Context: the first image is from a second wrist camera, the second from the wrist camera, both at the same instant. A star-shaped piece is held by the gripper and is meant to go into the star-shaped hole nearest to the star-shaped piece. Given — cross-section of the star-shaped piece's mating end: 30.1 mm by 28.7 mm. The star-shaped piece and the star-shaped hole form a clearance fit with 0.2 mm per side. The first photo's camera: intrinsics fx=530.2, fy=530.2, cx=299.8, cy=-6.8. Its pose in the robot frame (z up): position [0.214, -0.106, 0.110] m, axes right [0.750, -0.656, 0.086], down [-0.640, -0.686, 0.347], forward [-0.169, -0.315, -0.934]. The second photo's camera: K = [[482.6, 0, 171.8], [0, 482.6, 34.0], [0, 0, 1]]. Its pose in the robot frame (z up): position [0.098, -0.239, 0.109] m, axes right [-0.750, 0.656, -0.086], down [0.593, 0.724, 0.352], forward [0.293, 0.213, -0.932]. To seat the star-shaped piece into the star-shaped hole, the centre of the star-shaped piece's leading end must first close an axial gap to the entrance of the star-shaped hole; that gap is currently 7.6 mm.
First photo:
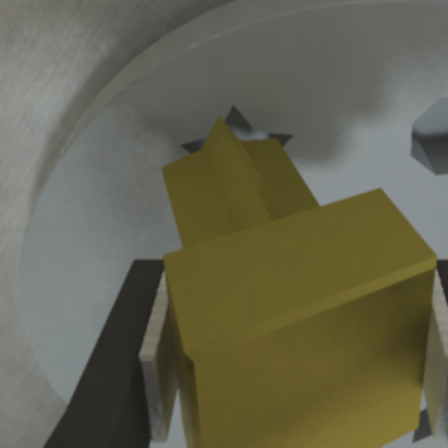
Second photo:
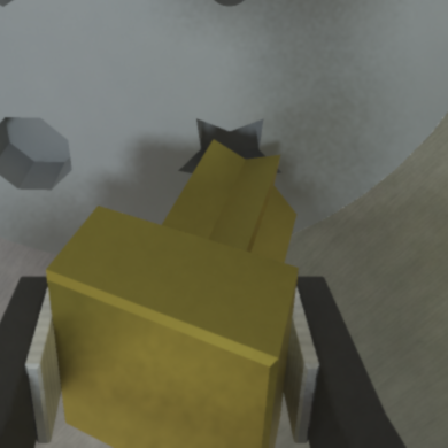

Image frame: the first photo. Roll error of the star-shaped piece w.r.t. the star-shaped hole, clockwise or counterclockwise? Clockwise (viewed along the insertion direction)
clockwise

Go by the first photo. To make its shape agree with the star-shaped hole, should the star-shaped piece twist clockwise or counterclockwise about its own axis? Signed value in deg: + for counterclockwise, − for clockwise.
2

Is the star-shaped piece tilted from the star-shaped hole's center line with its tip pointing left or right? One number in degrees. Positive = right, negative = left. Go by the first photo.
-18

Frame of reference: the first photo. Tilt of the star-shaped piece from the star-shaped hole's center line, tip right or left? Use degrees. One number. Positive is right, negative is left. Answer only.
-18

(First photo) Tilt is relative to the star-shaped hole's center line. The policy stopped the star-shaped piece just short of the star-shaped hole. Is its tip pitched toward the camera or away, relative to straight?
Its tip is pitched away from the camera.

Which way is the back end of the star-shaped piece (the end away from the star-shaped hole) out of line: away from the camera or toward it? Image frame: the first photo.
Toward it

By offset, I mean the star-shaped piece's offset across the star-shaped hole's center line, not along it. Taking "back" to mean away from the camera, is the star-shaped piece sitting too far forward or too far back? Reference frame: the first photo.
too far forward

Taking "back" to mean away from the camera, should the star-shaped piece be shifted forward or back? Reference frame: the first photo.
back

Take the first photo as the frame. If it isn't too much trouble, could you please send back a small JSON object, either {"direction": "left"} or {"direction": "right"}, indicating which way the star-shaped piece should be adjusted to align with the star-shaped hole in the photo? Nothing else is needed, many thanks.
{"direction": "right"}

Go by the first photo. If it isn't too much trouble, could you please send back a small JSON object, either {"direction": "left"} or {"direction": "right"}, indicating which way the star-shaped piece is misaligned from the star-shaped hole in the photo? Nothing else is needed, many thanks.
{"direction": "left"}
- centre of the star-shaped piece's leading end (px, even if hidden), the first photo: (221, 165)
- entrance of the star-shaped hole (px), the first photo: (238, 155)
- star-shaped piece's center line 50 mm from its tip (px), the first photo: (294, 333)
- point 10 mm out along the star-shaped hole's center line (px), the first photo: (237, 180)
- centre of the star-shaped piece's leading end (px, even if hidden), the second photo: (244, 182)
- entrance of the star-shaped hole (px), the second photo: (229, 157)
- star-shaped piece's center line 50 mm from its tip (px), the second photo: (177, 337)
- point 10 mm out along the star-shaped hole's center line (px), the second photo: (230, 178)
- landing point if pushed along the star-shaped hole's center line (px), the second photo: (243, 166)
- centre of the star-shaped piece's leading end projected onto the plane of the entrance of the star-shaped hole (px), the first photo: (222, 147)
